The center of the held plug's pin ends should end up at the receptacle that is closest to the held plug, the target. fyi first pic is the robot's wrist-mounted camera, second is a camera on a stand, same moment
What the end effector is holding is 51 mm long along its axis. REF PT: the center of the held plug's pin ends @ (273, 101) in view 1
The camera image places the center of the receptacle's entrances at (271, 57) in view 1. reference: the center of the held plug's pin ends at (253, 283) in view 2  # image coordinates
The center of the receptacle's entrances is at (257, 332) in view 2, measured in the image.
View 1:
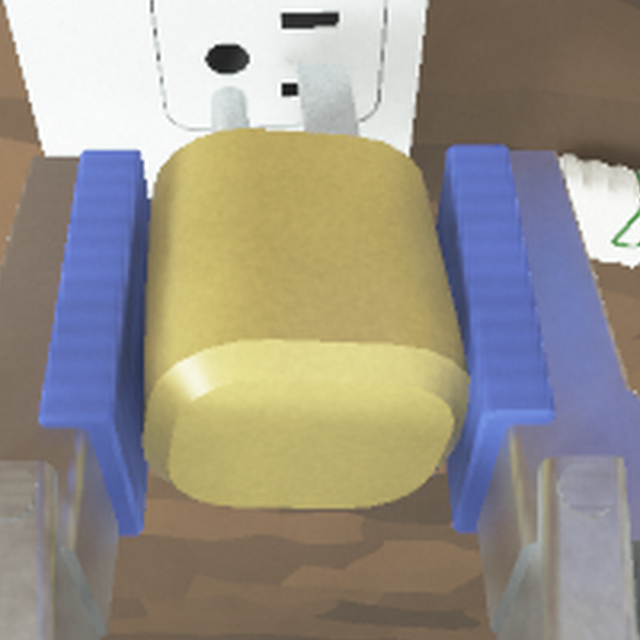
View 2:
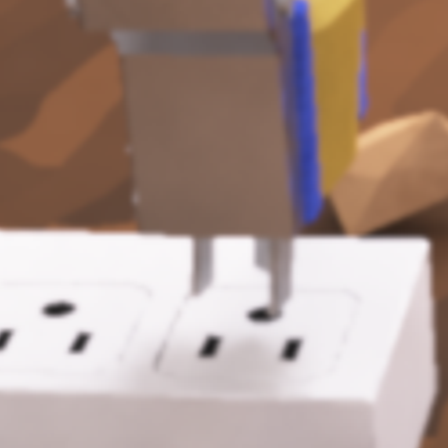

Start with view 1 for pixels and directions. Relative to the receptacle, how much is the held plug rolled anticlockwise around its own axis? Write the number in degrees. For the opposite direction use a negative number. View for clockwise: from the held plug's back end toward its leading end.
-10.4
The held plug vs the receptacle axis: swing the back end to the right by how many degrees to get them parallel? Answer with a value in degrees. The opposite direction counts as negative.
-1.7
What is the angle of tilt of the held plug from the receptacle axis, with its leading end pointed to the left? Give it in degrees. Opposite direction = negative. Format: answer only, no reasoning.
1.7
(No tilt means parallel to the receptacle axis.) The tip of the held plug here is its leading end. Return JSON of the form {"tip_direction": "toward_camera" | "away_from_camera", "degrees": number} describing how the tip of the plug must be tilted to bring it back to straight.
{"tip_direction": "toward_camera", "degrees": 5.9}
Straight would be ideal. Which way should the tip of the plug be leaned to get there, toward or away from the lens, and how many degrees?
Toward the lens, 5.9°
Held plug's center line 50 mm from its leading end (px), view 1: (308, 435)
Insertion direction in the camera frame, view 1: [-0.05, -0.75, 0.66]
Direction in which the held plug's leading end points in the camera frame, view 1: [-0.08, -0.68, 0.73]
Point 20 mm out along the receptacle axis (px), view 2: (247, 215)
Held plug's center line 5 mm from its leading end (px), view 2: (254, 255)
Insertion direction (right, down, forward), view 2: [0.09, 0.88, 0.46]
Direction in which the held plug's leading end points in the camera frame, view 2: [0.00, 0.86, 0.51]
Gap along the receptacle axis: 8.4 mm
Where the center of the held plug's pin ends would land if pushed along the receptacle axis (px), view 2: (257, 332)
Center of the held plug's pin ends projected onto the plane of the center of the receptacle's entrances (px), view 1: (271, 57)
